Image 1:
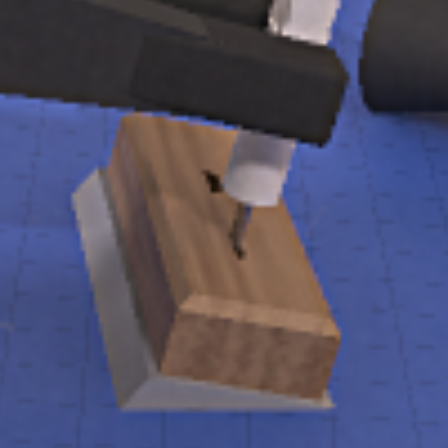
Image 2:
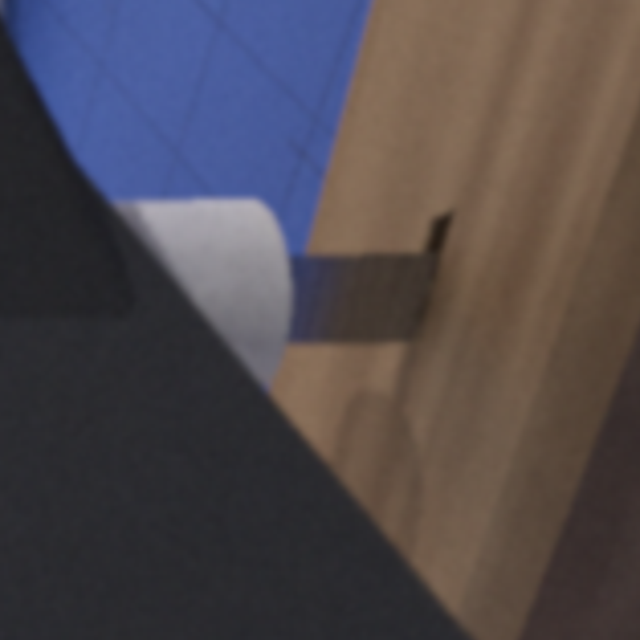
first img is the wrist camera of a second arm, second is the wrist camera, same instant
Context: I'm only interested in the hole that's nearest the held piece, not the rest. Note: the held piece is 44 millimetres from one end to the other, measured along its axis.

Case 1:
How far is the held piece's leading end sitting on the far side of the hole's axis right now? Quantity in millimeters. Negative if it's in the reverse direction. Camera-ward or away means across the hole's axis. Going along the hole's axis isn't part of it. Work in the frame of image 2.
0

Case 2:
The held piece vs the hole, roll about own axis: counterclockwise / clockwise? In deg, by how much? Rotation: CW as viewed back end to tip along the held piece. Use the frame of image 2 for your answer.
0°

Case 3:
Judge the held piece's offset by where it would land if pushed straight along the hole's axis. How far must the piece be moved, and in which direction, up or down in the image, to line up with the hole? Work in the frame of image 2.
1 mm up

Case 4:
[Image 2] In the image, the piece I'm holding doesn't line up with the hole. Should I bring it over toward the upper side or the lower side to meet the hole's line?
upper
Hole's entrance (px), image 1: [239, 250]
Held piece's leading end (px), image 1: [234, 244]
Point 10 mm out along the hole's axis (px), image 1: [260, 174]
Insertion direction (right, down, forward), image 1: [-0.19, 0.91, 0.37]
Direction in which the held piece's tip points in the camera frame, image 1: [-0.21, 0.91, 0.36]
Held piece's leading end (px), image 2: [420, 292]
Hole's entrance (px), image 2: [428, 259]
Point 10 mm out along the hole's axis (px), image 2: [178, 263]
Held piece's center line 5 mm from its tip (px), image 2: [294, 294]
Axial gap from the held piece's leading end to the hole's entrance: 0 mm
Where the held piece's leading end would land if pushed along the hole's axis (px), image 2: [425, 292]
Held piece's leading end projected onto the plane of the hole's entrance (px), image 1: [234, 245]

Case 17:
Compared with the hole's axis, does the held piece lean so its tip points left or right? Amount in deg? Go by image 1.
Left, 1°
